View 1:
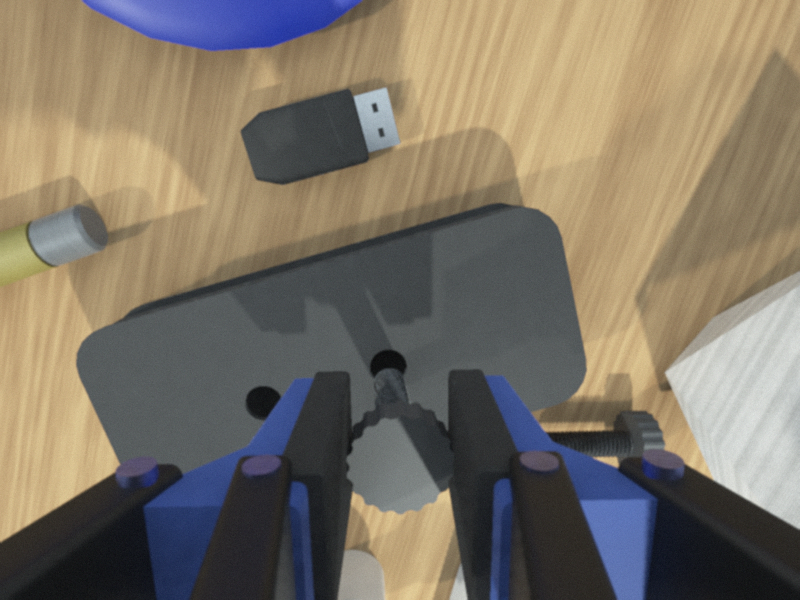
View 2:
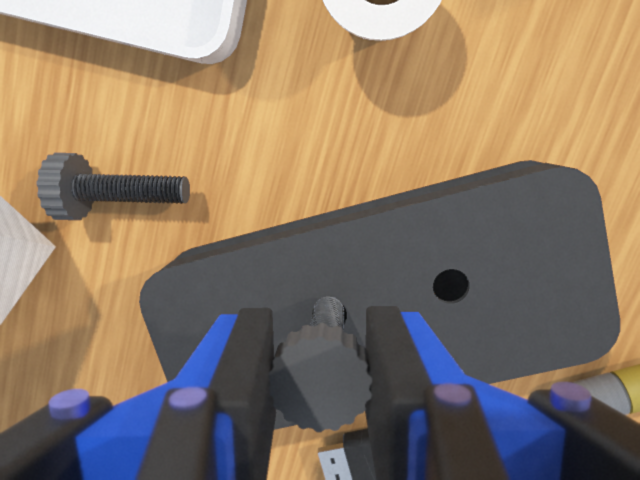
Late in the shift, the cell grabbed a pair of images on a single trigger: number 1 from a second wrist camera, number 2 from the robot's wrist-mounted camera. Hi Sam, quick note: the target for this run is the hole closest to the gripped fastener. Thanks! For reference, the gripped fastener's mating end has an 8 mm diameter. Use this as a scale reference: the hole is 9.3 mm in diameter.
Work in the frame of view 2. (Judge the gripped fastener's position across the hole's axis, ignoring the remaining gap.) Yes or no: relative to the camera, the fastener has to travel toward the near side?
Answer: No

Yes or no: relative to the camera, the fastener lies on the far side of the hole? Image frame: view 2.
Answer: No

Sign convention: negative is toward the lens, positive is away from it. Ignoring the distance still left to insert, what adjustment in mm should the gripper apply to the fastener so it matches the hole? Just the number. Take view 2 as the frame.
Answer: 3
